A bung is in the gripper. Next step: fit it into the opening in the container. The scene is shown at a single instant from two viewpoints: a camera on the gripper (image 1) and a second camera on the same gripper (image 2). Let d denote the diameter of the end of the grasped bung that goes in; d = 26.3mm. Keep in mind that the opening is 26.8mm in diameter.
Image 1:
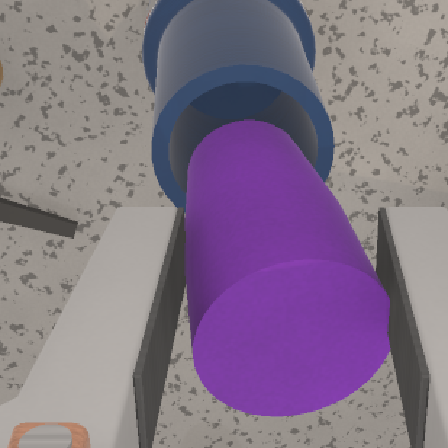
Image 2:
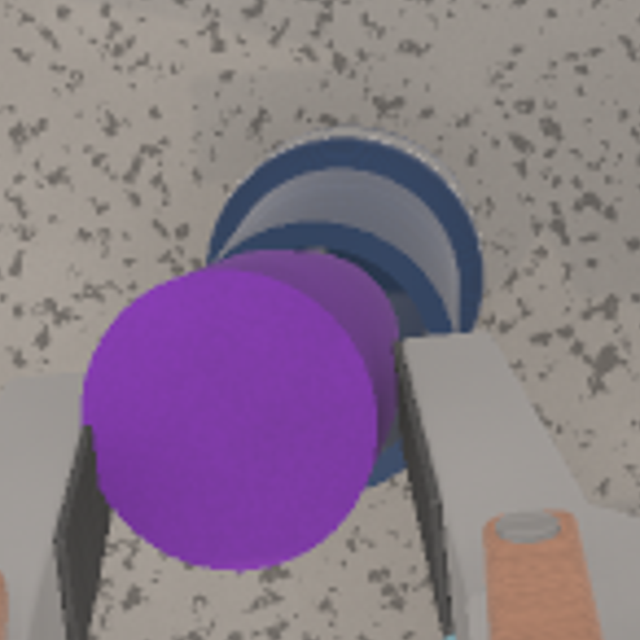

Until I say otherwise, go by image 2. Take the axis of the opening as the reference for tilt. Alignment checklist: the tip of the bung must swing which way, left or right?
left
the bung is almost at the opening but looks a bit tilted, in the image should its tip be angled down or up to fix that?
its tip should be angled up.
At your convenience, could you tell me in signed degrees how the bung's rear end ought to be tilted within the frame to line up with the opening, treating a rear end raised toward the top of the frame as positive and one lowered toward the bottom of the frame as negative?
-3°
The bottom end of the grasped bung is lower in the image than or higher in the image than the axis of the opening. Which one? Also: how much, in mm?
Higher, 2.8 mm
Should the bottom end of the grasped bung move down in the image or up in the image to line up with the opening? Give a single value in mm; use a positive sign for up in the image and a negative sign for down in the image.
-2.8
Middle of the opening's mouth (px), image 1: (243, 152)
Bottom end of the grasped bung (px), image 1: (245, 171)
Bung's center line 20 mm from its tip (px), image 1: (264, 235)
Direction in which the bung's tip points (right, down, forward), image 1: [-0.19, -0.54, 0.82]
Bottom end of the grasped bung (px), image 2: (311, 340)
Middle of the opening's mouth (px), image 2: (315, 360)
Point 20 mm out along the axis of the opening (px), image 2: (301, 404)
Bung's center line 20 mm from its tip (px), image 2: (278, 371)
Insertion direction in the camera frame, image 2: [0.11, -0.11, 0.99]
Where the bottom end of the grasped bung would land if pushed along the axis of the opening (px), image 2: (312, 336)
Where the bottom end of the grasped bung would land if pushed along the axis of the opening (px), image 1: (244, 166)
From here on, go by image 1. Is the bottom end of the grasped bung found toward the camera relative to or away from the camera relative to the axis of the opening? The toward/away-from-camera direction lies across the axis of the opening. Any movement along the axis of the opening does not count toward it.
Away
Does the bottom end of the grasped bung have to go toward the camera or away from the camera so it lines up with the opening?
Toward
